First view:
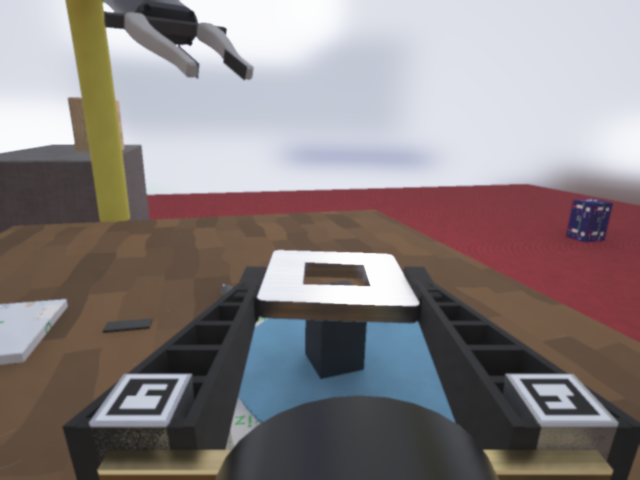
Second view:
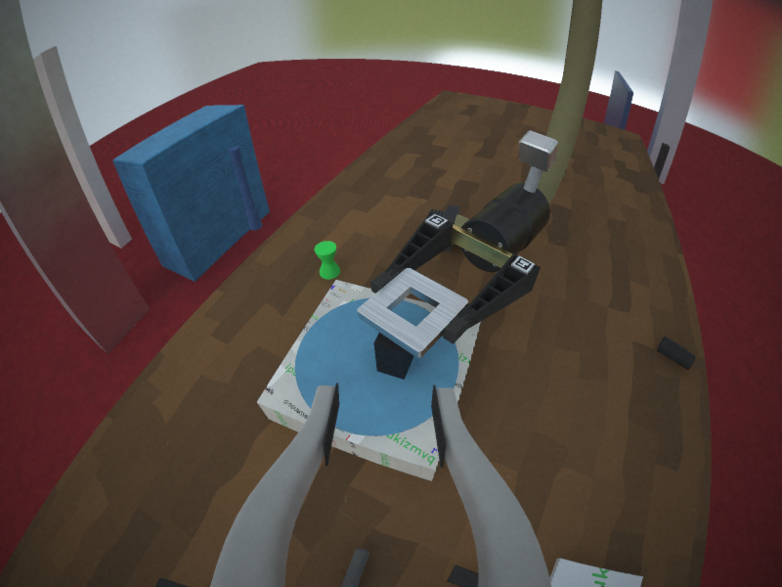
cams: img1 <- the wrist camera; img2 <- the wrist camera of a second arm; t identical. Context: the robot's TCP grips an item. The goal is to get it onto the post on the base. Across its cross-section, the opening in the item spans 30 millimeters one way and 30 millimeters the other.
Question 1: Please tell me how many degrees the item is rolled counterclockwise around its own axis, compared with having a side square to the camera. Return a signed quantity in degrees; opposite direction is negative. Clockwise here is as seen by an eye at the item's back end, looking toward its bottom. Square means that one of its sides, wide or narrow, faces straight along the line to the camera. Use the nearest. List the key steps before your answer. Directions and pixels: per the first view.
Across its bottom, its midline runs from (266, 286) to (402, 291)
Square to the camera, that would run from (267, 285) to (403, 293)
So it's rolled about 3° counterclockwise
=> 3

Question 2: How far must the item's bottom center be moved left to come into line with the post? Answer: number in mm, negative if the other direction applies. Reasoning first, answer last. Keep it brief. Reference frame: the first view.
Bottom at (334, 289), post at (335, 291)
Gap along the axis ≈ 10.5 mm
Pushed straight on, it lands at (334, 309)
Its miss has a component of 1.2 px left
Scale that way ≈ 1.98 px/mm
Offset = 1.2 / 1.98 = 0.6 mm
=> -0.6

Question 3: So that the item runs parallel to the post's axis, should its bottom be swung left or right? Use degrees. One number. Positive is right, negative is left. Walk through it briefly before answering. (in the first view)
Bottom at (334, 289)
10 mm back along its center line: (335, 269)
If it were straight, that would be at (335, 269)
The difference has a component of 0.4 px right
At about 2.15 px/mm, that's 0.4 / 2.15 = 0.2 mm
Its back end leans asin(0.2 / 10) = 1° that way, so its bottom points left
=> 1

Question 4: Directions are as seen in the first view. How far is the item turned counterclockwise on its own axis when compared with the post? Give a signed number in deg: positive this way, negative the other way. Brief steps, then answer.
Across its bottom, its midline runs from (266, 286) to (402, 291)
Matched to the post, that would run from (268, 296) to (393, 282)
So it's rolled about 21° clockwise
=> -21

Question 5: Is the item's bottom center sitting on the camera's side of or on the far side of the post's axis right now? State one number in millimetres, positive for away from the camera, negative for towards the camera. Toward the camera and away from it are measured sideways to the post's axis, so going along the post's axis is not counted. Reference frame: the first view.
-21.1
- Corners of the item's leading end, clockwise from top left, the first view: (274, 264), (390, 268), (418, 324), (256, 318)
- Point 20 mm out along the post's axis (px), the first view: (337, 256)
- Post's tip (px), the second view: (394, 335)
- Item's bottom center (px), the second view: (413, 312)
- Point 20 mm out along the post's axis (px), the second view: (394, 319)
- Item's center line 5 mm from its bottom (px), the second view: (413, 308)
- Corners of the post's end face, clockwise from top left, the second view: (385, 319), (414, 327), (404, 352), (373, 343)
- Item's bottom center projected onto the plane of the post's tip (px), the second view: (413, 320)
